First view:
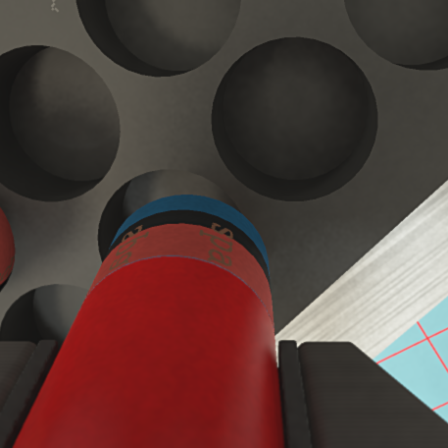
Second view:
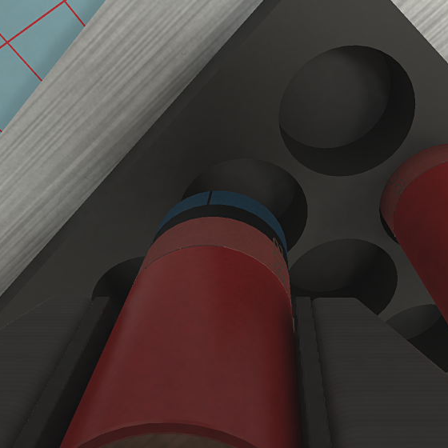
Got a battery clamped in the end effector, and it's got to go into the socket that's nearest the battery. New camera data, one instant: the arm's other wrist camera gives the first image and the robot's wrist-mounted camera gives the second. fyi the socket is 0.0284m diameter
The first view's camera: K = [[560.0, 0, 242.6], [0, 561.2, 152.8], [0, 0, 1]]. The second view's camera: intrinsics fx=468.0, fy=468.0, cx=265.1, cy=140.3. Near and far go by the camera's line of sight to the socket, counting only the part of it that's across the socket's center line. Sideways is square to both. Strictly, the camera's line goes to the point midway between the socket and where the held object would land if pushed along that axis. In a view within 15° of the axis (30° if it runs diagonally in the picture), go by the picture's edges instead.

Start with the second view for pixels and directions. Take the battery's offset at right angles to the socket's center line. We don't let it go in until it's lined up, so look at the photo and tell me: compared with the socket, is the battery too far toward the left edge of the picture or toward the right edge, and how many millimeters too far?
Toward the left edge, 5 mm
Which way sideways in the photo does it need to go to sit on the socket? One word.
right
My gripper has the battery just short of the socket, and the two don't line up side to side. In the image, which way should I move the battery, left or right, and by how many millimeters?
Right, 5 mm
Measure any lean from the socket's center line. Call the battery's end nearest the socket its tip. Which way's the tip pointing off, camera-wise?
Away from the camera.
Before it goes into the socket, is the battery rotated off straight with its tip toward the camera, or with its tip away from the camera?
It's rotated with its tip away from the camera.
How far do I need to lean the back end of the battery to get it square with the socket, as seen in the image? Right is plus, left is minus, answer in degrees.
6°
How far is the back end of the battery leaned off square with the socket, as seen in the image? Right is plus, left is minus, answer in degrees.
-6°
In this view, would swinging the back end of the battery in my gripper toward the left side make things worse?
Yes
